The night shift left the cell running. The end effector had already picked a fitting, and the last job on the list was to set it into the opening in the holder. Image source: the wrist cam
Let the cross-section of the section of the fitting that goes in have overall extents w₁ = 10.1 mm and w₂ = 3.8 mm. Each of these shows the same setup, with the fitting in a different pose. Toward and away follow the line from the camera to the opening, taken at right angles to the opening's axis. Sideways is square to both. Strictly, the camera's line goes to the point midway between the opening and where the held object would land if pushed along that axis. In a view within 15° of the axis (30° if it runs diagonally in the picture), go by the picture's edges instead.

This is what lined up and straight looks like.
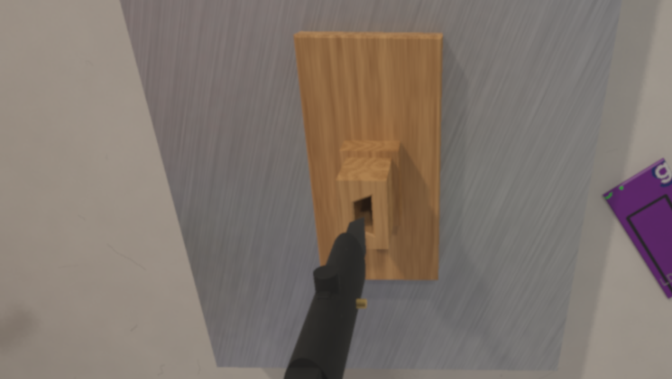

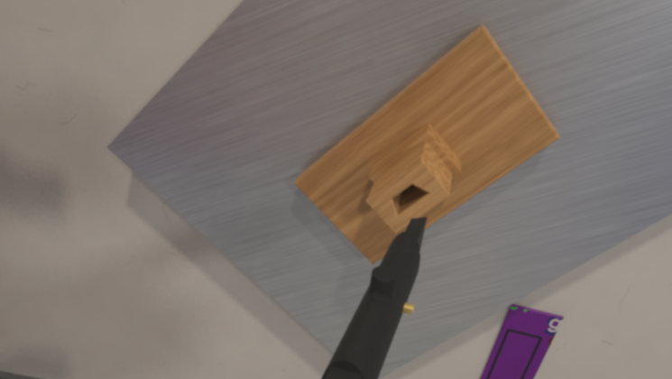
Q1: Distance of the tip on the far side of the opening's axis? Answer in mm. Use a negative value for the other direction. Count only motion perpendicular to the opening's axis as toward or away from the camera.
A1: -1.8
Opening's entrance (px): (407, 198)
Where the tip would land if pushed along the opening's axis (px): (424, 197)
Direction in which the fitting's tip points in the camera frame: [0.18, -0.48, 0.86]

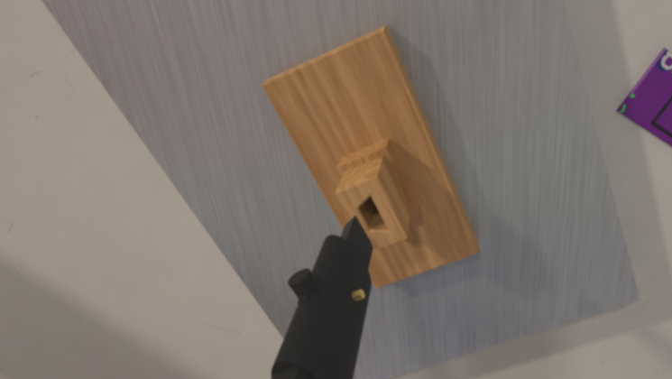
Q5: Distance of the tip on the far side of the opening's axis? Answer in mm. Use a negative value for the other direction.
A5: -2.9
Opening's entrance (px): (371, 216)
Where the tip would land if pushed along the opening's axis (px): (365, 205)
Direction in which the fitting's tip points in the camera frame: [0.00, -0.48, 0.88]

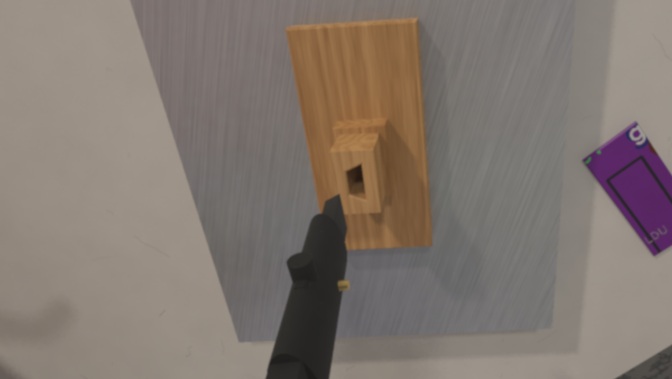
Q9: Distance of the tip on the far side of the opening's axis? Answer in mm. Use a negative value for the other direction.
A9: -4.9
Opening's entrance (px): (355, 183)
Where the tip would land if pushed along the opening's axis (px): (353, 166)
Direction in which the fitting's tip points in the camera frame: [-0.06, -0.55, 0.83]

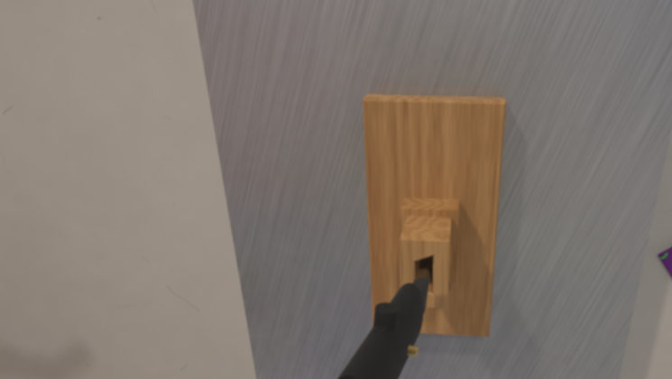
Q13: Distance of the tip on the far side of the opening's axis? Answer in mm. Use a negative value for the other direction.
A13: 1.6
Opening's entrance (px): (423, 275)
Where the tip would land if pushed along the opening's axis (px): (423, 280)
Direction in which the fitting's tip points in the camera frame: [0.19, -0.27, 0.94]

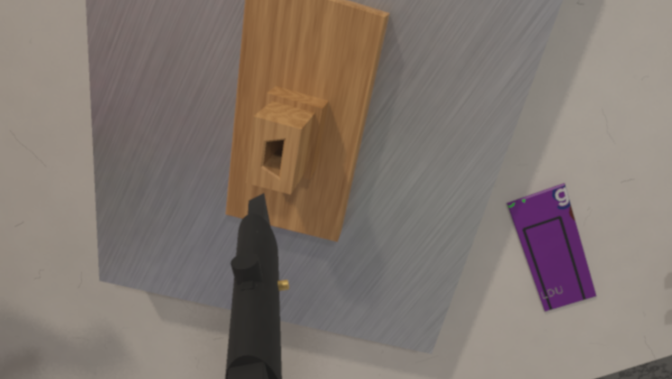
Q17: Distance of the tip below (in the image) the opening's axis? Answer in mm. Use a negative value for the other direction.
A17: 3.6
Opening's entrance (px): (272, 156)
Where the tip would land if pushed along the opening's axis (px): (288, 168)
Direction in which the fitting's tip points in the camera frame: [-0.27, -0.55, 0.79]

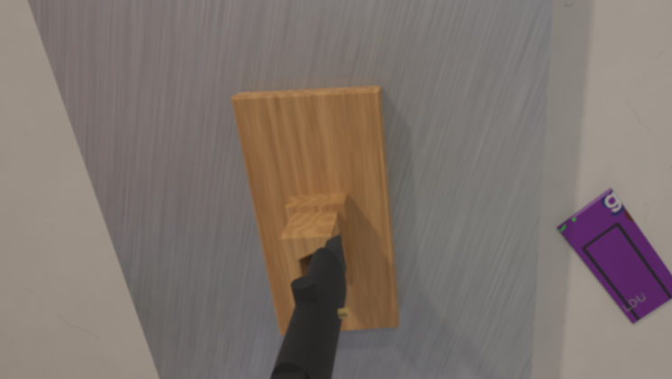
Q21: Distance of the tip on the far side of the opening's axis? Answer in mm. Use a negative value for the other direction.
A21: -9.9
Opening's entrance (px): (310, 272)
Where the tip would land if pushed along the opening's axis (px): (337, 245)
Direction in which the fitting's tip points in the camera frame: [-0.07, -0.42, 0.91]

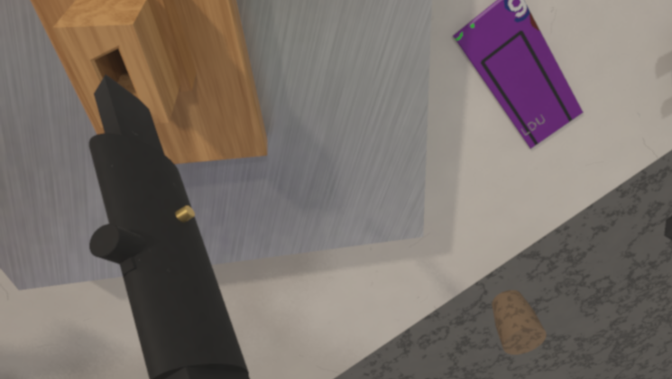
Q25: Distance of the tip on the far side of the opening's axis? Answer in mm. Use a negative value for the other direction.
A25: -4.5
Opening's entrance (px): (115, 79)
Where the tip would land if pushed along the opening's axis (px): (129, 63)
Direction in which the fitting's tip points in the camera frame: [-0.46, -0.80, 0.39]
